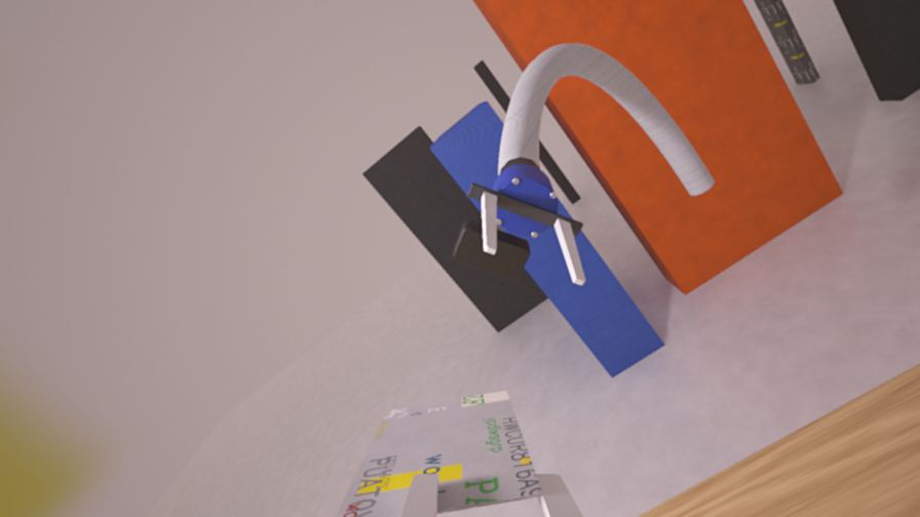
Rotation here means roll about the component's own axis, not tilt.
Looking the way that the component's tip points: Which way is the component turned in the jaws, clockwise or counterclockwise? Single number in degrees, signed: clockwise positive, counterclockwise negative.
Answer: -10

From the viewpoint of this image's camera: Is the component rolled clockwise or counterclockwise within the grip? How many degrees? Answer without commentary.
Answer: Counterclockwise, 10°

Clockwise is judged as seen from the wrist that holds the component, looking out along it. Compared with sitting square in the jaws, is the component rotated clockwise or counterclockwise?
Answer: Counterclockwise

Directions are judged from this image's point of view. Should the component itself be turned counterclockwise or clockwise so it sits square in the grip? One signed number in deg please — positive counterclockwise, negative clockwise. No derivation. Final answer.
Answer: -10
